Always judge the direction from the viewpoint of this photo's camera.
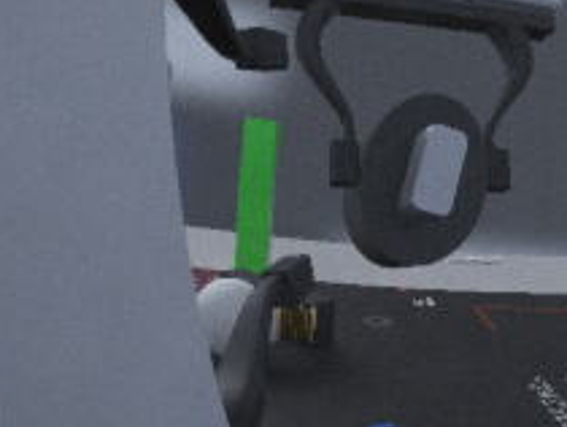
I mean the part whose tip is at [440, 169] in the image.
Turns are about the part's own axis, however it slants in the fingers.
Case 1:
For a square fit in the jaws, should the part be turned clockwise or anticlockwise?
anticlockwise

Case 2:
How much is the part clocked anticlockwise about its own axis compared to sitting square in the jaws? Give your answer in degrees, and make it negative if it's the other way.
-17
